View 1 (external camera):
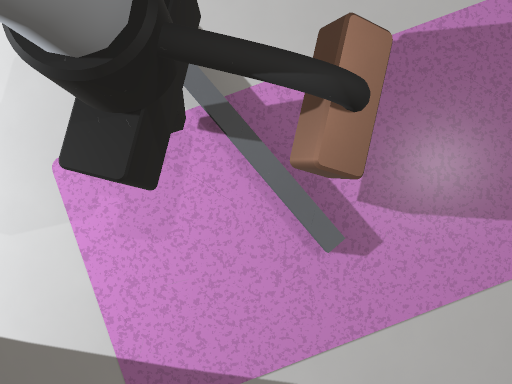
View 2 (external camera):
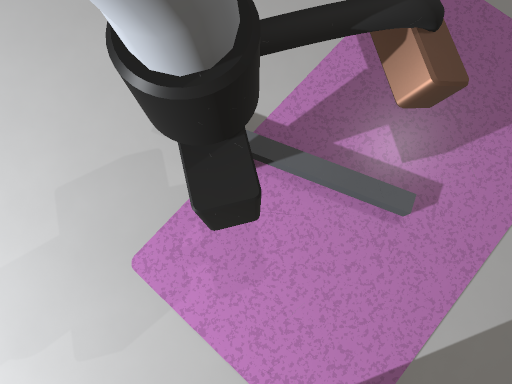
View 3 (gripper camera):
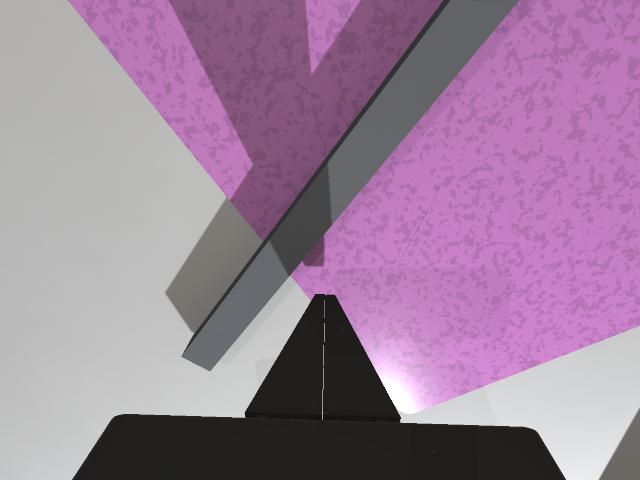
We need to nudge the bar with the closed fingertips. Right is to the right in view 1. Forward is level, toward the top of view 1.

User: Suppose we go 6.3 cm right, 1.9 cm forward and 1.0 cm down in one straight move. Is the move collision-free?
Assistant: No.
